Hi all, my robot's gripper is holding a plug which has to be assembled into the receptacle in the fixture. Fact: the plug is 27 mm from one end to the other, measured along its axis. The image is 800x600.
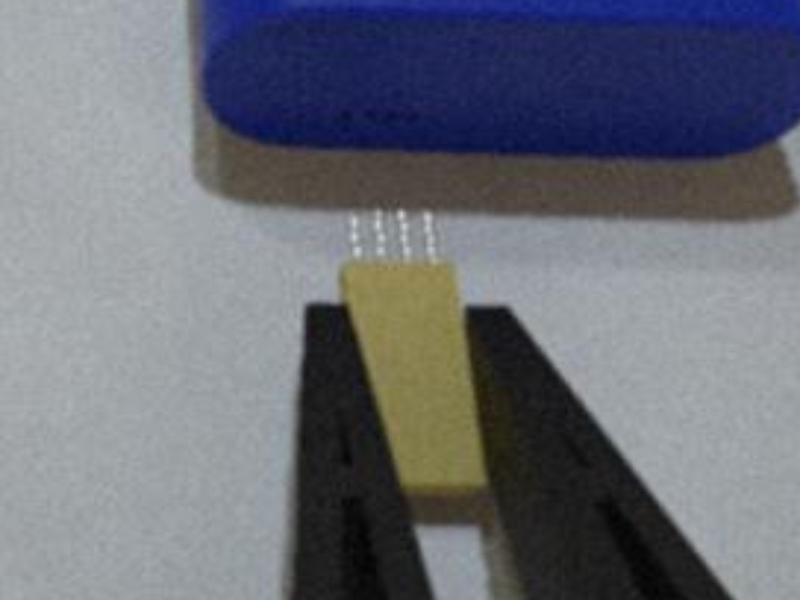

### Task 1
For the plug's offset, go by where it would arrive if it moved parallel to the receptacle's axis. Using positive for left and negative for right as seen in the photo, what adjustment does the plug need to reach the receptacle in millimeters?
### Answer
-0.7 mm
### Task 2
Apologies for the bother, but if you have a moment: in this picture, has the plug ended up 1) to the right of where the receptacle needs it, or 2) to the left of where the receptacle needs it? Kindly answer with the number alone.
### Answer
2
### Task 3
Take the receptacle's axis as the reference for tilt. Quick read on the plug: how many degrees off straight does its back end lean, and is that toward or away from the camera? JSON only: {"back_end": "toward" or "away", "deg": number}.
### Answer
{"back_end": "away", "deg": 9}
